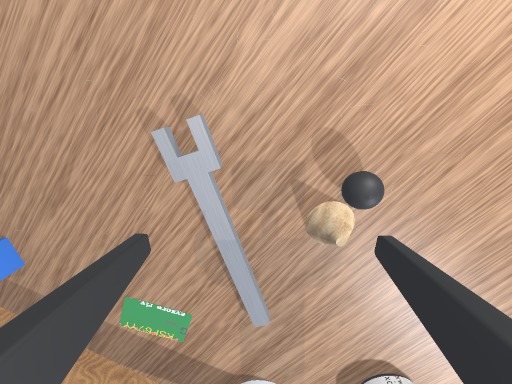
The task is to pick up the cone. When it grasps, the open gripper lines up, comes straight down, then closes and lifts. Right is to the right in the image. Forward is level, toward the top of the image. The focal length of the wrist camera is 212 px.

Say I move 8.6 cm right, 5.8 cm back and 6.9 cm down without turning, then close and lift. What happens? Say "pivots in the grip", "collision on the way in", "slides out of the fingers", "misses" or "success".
misses

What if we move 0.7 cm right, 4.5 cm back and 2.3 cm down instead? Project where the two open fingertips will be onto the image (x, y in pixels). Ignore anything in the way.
(190, 281) and (354, 283)

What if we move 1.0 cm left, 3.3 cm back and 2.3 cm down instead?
(160, 266) and (328, 268)

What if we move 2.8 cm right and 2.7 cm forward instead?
(204, 188) and (459, 189)

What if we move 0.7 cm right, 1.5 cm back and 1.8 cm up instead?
(150, 300) and (409, 304)

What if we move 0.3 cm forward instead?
(148, 237) and (377, 238)

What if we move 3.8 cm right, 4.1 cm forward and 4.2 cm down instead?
(239, 140) and (421, 139)

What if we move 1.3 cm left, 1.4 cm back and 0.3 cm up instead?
(123, 271) and (344, 274)

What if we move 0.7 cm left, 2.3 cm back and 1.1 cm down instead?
(154, 267) and (344, 269)
